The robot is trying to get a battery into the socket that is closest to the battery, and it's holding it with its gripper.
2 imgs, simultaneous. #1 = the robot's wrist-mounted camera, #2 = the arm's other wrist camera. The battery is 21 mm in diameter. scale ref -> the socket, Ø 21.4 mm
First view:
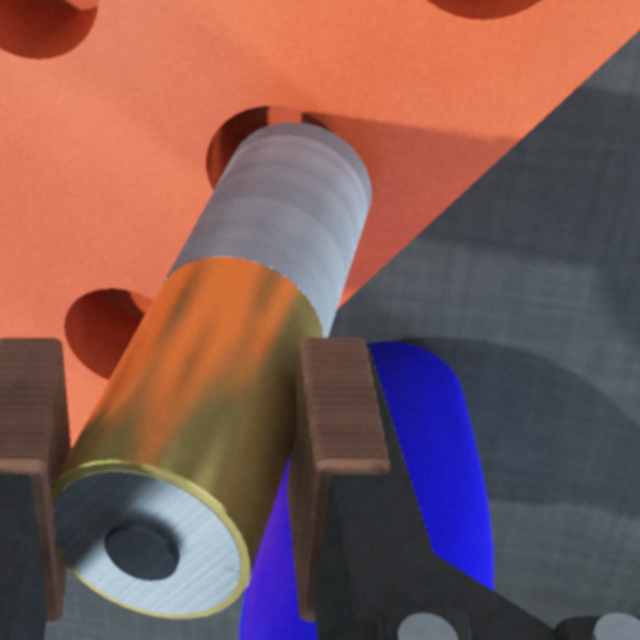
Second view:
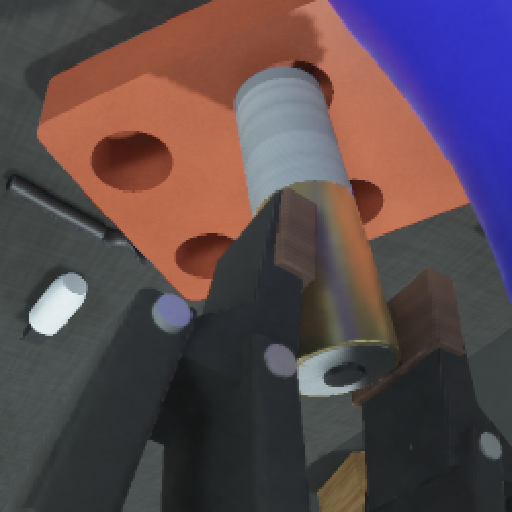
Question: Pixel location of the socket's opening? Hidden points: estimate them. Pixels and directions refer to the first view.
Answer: [276, 170]

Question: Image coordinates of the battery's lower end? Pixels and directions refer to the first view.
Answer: [298, 186]

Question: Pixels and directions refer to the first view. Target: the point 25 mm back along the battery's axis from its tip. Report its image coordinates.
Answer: [257, 283]

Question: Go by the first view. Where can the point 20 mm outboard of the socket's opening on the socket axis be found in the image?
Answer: [252, 246]

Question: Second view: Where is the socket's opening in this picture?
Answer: [289, 97]

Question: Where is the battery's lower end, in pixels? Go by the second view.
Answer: [278, 100]

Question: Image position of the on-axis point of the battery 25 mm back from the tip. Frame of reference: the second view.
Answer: [296, 178]

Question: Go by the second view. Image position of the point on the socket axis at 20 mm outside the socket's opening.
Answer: [301, 152]

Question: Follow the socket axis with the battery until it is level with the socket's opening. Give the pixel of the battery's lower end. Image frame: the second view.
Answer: [276, 91]

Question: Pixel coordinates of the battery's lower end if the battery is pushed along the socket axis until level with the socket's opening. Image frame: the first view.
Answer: [302, 173]

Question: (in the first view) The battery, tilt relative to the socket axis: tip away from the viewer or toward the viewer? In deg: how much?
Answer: 1° away

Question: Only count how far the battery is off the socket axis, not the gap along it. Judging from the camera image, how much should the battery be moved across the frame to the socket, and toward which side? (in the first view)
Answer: 3.8 mm toward the left

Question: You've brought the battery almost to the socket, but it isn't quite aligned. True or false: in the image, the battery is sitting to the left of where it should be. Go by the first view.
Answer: False

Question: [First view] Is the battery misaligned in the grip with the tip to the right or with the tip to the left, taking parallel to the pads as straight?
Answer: Right

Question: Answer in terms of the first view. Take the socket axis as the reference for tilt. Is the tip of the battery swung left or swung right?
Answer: It's swung right.

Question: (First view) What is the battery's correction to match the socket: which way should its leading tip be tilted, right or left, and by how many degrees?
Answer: Left, 4 degrees

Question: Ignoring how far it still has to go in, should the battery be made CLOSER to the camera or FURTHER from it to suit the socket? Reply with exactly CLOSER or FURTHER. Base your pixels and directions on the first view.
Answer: FURTHER

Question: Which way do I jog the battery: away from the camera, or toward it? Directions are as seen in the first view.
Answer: away

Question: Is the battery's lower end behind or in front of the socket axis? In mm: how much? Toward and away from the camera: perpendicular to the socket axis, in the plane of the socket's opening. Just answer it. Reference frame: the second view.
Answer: 2.6 mm in front
